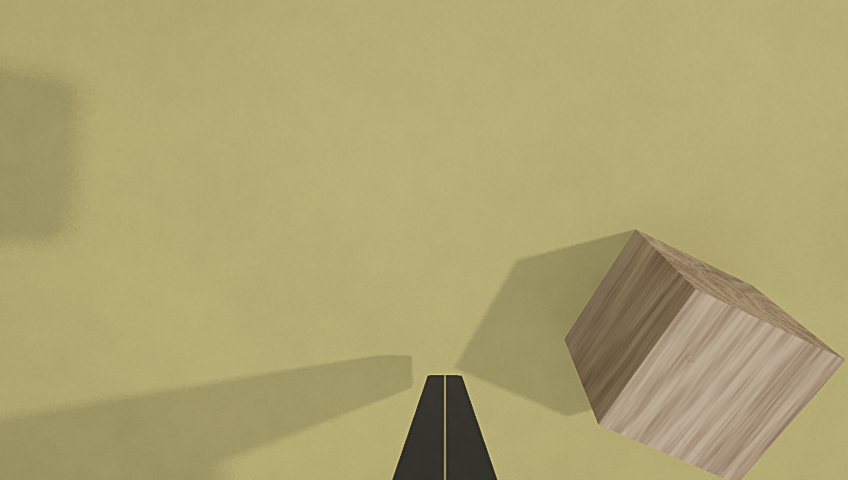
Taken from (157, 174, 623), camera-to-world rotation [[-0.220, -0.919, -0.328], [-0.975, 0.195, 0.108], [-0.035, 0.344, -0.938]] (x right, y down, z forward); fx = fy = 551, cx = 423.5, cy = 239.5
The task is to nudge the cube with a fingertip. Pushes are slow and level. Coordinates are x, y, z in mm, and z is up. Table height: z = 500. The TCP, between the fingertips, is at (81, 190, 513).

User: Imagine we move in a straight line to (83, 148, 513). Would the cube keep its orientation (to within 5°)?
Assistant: Yes.

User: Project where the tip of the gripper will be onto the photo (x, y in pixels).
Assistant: (622, 351)

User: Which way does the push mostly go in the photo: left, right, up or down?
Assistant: right

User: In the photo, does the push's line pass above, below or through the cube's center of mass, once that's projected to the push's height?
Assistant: Through it

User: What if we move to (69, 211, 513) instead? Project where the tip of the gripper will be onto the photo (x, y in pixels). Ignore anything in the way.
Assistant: (370, 442)
